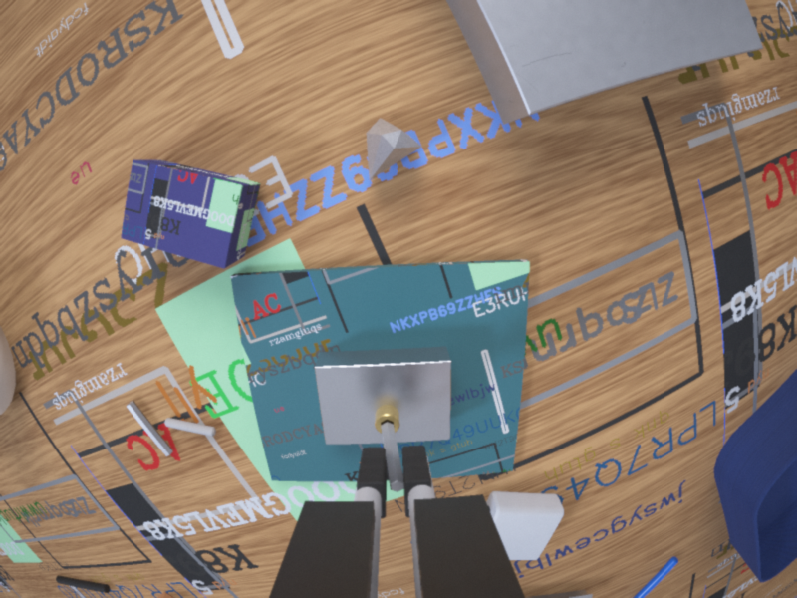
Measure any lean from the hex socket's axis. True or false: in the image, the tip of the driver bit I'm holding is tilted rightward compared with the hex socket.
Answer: False
